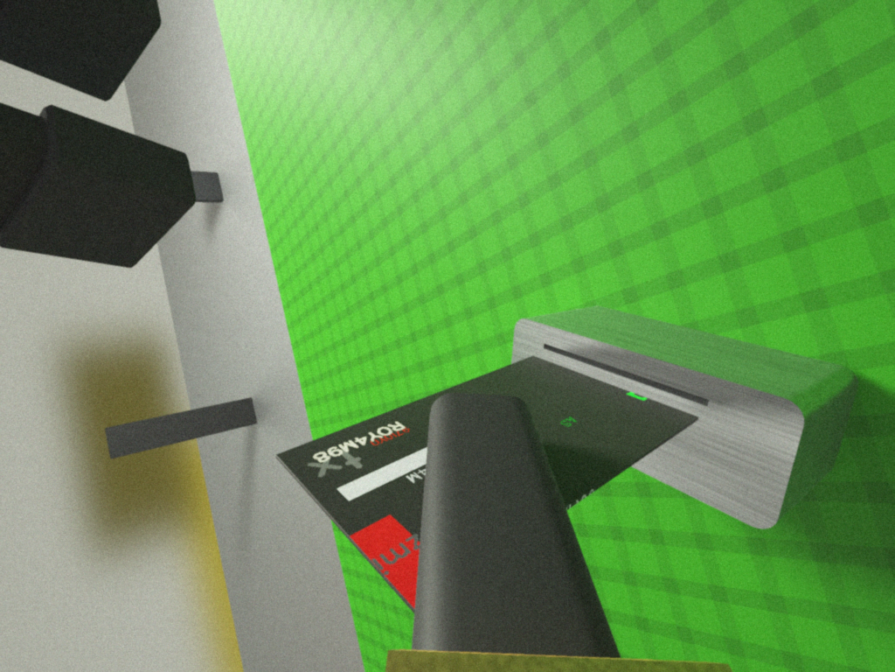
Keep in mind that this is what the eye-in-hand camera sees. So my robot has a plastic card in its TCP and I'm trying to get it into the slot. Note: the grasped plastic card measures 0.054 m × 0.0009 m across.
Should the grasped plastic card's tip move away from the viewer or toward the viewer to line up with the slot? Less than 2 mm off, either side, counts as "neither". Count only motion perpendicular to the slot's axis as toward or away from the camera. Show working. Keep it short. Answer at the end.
Tip at (604, 383), slot at (614, 370)
Gap along the axis ≈ 7.0 mm
Pushed straight in, it lands at (618, 378)
Its miss has a component of 0.9 px toward the viewer
Scale that way ≈ 2.88 px/mm
Offset = 0.9 / 2.88 = 0.3 mm
Final answer: neither

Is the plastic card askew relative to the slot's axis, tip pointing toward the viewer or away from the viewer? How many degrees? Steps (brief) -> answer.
If it were straight, the plastic card would be seen about 37° from end-on
It's seen about 40° from end-on
Its back end leans 40 - 37 = 3° away from the viewer, so its tip points toward the viewer
Final answer: toward, 3°

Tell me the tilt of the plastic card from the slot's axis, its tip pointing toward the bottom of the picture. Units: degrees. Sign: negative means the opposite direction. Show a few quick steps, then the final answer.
Tip at (604, 383)
50 mm back along its center line: (474, 447)
If it were straight, that would be at (474, 426)
The difference has a component of 20.2 px toward the bottom of the picture
At about 4.51 px/mm, that's 20.2 / 4.51 = 4.5 mm
Its back end leans asin(4.5 / 50) = 5° that way, so its tip points toward the top of the picture
Final answer: -5
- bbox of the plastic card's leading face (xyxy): [536, 356, 693, 417]
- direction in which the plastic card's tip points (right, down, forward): [0.78, -0.24, 0.58]
